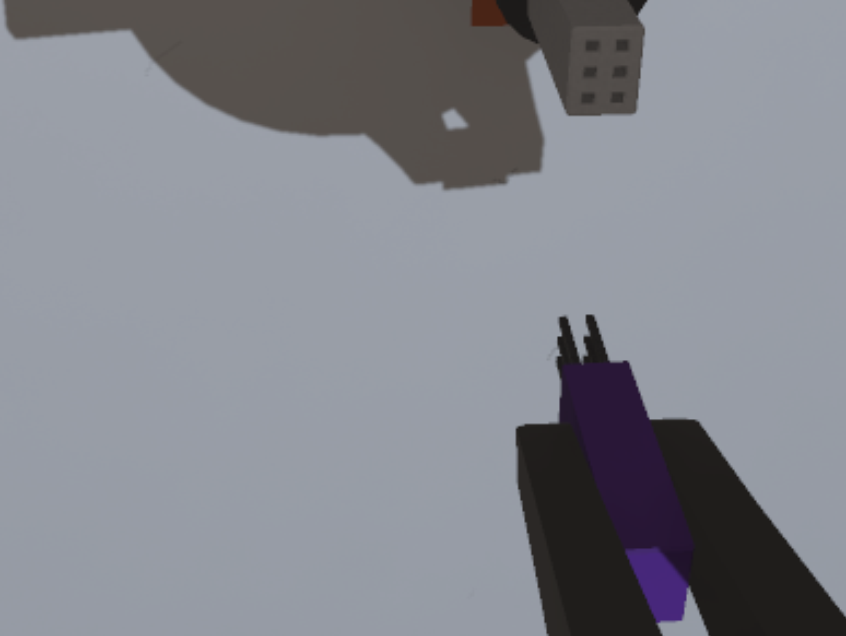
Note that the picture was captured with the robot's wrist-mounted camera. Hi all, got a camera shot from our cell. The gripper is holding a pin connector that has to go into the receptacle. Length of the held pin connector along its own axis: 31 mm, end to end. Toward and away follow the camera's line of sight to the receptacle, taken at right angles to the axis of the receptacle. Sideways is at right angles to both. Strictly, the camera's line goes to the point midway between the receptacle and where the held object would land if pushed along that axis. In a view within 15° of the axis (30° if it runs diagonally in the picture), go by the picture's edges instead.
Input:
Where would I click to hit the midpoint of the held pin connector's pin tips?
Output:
(574, 338)

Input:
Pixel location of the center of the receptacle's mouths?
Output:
(605, 73)

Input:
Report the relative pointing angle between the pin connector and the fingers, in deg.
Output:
20°

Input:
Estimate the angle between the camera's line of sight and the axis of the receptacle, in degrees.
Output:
34°

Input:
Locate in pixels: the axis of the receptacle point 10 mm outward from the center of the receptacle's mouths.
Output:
(629, 122)

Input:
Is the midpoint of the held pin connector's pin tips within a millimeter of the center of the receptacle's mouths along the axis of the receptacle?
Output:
Yes

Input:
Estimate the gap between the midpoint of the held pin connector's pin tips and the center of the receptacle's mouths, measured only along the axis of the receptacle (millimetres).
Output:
0.3 mm

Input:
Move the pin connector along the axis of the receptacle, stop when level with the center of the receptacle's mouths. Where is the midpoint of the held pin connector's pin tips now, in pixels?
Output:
(573, 336)

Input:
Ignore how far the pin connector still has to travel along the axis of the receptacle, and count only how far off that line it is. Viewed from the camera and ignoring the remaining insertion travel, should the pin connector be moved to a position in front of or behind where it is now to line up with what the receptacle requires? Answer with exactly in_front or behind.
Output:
in_front

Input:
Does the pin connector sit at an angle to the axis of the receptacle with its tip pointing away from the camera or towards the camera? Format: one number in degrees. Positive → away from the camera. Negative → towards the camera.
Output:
-2

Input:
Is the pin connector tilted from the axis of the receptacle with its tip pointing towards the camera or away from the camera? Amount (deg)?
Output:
Towards, 2°

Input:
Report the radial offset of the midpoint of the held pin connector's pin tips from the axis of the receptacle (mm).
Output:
39.6 mm
